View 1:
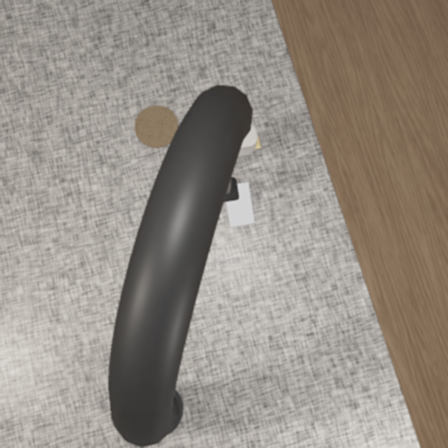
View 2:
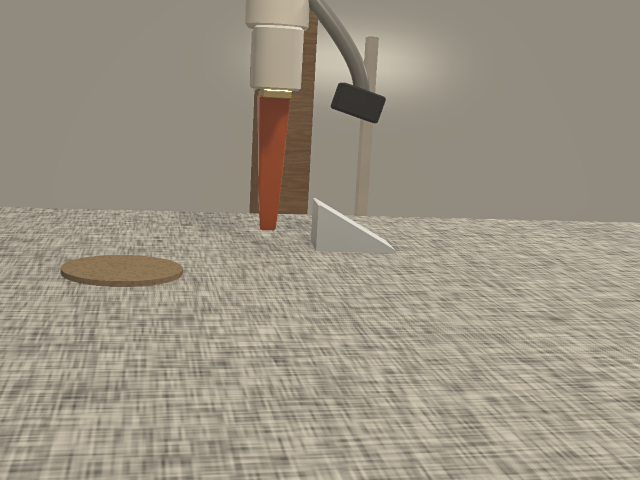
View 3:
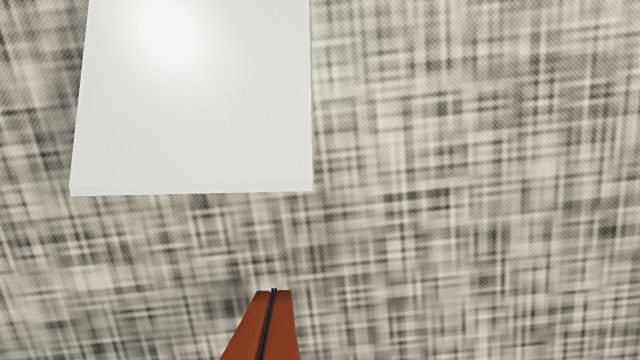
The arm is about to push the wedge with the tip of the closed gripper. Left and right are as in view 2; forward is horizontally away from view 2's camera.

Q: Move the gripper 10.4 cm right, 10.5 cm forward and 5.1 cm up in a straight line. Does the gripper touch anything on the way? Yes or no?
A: Yes
